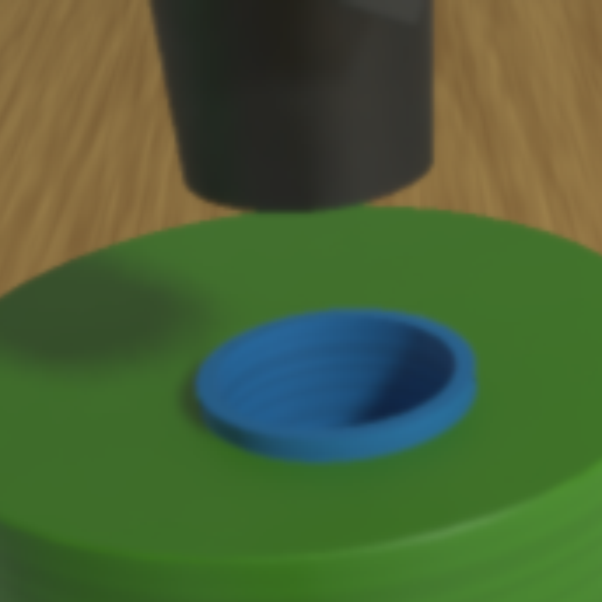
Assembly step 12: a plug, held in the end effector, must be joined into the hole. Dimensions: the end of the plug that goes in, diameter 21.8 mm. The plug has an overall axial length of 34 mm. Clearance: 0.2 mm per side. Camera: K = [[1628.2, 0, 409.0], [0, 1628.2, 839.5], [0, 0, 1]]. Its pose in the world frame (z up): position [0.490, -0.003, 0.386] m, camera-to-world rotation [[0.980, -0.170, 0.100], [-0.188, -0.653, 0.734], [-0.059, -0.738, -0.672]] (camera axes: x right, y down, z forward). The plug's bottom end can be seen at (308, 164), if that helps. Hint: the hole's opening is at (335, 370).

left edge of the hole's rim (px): (215, 381)
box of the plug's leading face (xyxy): [182, 119, 433, 213]
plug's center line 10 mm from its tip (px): (295, 31)
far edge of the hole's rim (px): (330, 318)
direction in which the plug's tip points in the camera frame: [0.06, 0.74, 0.67]
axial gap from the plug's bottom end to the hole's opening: 20.5 mm
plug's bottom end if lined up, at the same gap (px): (313, 140)
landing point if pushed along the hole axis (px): (331, 397)
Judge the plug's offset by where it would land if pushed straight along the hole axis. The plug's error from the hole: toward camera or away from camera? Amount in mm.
Toward camera, 5.3 mm.
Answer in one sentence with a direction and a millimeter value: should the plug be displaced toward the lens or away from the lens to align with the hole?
It should be displaced 5.3 mm away from the lens.
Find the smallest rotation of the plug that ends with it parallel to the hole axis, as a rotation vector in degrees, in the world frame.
[0, 0, 0]
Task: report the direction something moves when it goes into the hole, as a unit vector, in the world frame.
[0.00, 0.00, -1.00]
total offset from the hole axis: 5.3 mm
